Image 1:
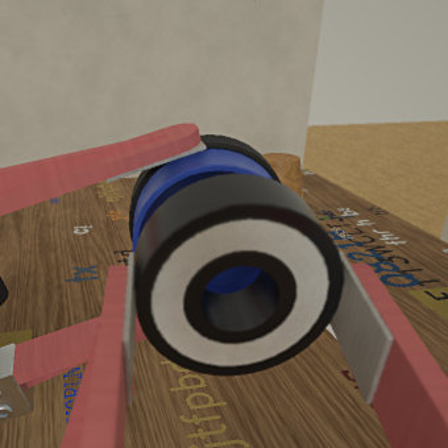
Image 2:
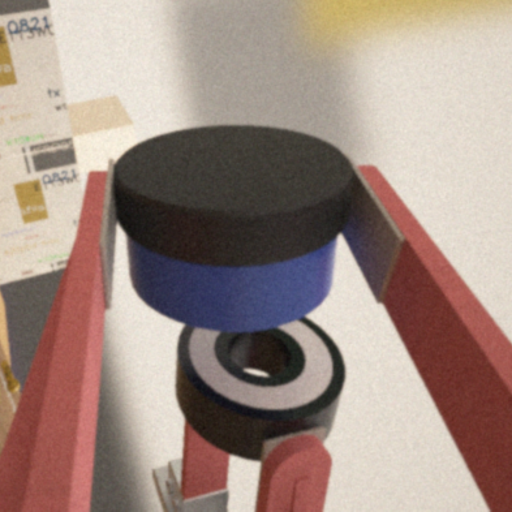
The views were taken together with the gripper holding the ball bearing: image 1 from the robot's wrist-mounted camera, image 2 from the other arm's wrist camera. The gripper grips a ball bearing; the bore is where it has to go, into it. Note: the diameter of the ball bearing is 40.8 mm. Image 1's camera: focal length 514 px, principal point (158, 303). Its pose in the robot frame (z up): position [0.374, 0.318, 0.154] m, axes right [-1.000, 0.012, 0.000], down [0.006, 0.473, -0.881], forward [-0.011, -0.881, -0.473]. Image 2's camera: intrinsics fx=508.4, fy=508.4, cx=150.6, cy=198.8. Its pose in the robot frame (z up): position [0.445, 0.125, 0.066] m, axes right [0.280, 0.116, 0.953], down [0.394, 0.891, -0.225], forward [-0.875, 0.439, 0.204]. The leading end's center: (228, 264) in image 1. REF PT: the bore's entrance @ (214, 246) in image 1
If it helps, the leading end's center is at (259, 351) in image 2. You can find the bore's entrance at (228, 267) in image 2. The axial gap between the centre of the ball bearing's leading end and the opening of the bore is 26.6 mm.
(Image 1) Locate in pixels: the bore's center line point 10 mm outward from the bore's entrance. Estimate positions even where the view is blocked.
(218, 263)
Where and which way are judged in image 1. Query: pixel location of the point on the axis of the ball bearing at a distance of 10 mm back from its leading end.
(236, 289)
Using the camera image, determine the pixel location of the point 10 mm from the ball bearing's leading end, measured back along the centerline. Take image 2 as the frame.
(254, 381)
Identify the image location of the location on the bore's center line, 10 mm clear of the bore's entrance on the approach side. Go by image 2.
(228, 304)
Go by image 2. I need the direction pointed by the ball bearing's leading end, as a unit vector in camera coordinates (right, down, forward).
[0.02, -0.89, -0.45]
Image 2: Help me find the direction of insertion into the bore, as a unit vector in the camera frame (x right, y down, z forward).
[-0.06, -0.90, -0.43]
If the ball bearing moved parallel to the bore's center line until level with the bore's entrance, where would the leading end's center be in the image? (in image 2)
(262, 260)
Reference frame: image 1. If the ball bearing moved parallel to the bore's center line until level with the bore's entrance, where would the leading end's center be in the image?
(214, 217)
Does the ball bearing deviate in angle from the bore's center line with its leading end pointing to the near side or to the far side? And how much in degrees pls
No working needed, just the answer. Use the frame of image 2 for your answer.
0.8° to the near side
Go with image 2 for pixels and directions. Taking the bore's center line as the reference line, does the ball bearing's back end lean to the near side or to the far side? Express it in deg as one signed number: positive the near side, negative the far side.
-0.8
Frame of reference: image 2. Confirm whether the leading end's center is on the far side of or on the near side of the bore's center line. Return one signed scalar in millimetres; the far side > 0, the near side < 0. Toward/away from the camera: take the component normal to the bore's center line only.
3
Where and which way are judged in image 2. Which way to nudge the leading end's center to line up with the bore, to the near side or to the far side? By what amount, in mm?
3 mm to the near side
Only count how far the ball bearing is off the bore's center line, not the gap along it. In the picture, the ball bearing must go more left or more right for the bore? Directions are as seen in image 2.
More left
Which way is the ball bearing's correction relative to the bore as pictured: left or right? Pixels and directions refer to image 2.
Left
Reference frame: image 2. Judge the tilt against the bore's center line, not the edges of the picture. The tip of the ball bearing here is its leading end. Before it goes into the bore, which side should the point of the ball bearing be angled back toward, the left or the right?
It should be angled back toward the left.
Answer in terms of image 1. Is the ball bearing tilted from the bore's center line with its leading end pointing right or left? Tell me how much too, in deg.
1.6° left
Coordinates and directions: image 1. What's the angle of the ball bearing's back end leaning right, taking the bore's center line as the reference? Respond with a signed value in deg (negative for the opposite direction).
1.6
